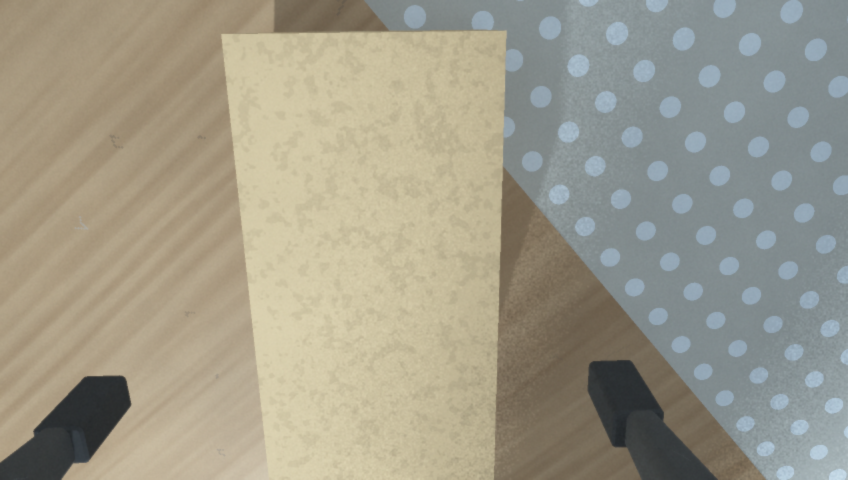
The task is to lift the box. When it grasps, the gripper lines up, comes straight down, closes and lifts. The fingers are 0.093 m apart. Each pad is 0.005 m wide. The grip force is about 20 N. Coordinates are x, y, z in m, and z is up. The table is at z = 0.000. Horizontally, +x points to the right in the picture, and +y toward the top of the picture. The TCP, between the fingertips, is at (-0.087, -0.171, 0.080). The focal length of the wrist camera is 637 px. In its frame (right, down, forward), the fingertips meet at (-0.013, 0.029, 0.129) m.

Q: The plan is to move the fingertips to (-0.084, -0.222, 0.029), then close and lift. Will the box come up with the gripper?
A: No
